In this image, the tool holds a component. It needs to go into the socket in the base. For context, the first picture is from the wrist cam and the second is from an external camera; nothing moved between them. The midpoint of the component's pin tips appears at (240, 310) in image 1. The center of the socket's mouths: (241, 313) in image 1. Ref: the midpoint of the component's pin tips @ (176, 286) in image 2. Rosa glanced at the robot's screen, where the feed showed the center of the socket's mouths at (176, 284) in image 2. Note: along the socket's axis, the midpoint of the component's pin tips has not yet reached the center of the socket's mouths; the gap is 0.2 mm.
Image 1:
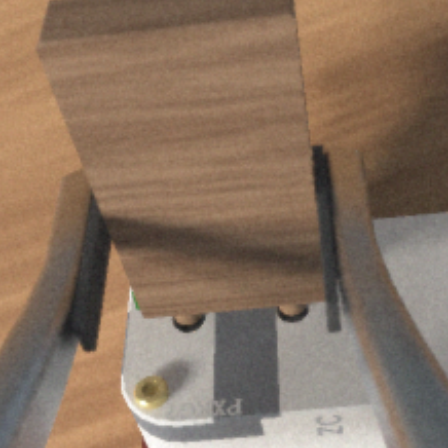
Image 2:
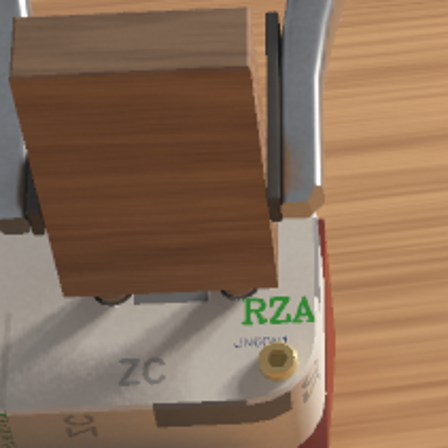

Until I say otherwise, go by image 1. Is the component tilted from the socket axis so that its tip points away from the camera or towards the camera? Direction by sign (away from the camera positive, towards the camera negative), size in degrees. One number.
-0.1
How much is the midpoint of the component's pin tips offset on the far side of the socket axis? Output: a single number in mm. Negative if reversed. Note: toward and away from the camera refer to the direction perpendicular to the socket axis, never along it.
0
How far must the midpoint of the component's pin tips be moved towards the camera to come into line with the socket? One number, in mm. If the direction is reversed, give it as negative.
0
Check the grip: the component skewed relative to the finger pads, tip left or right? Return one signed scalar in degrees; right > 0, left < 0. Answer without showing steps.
1.3
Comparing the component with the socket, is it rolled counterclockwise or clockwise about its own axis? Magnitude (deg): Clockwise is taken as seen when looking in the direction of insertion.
0.0°
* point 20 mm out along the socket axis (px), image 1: (221, 232)
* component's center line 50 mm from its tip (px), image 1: (179, 63)
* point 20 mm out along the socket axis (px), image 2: (161, 207)
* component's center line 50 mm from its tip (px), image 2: (137, 79)
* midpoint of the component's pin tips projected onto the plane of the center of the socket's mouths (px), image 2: (176, 287)
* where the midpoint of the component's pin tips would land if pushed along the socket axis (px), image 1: (241, 311)
